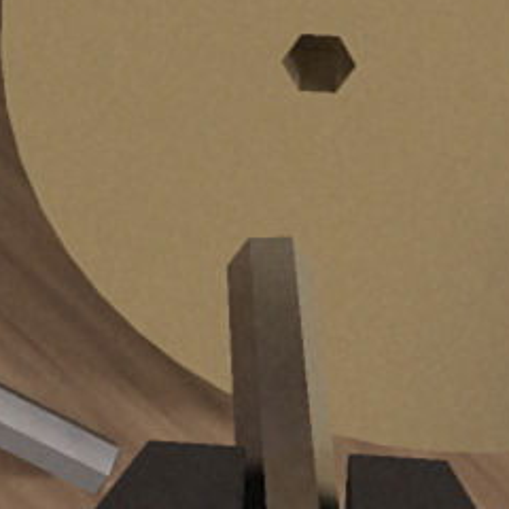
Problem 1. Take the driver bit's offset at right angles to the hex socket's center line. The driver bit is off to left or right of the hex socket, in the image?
Left
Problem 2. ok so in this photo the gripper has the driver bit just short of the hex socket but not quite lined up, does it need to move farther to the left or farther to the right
farther to the right
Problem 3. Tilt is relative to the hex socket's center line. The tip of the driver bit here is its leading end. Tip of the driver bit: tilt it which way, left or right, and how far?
6° to the right
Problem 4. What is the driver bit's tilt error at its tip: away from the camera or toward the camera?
The tip is off by 6° toward the camera.
